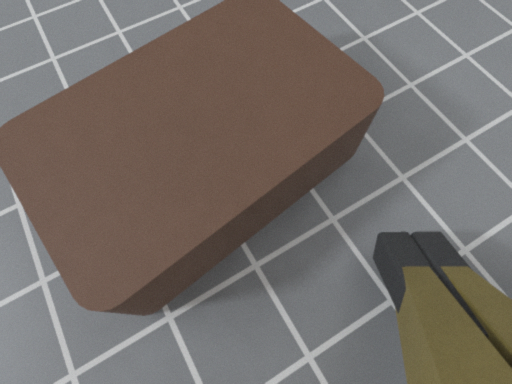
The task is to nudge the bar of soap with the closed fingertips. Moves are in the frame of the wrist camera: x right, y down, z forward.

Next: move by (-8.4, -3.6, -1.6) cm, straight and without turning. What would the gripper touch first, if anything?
The bar of soap

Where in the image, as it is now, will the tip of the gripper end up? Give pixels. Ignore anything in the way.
(68, 98)
